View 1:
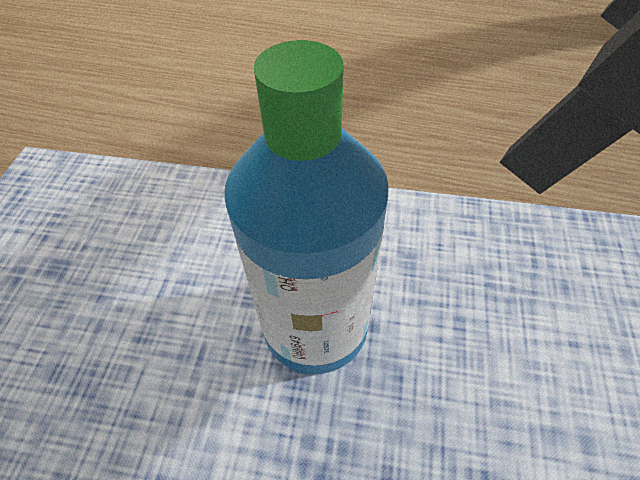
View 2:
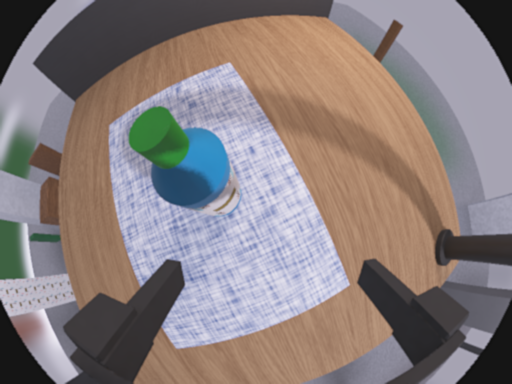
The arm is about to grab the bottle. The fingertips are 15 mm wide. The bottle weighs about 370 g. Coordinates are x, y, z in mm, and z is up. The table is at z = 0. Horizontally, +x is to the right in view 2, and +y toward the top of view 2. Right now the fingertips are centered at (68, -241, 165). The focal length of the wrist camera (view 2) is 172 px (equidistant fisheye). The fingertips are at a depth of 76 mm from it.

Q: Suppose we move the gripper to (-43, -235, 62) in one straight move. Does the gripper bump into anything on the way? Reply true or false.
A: false

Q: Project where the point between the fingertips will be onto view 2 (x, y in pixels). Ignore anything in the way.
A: (170, 240)

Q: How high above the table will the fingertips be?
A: 62 mm
